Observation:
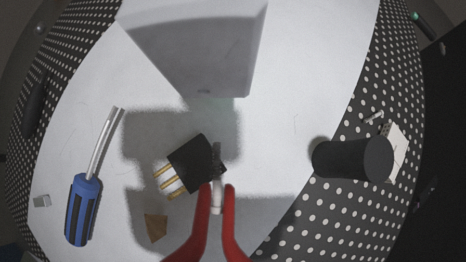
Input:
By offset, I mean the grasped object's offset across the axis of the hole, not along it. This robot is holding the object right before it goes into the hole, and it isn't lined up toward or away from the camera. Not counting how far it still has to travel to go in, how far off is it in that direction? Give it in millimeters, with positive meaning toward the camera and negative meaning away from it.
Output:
-2.8 mm

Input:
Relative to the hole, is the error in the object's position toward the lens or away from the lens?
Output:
Away from the lens

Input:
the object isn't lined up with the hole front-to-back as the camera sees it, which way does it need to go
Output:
forward, toward the camera

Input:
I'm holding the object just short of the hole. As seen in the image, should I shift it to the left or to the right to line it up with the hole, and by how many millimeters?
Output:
To the left, 4.7 mm

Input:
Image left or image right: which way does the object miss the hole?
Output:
Image right
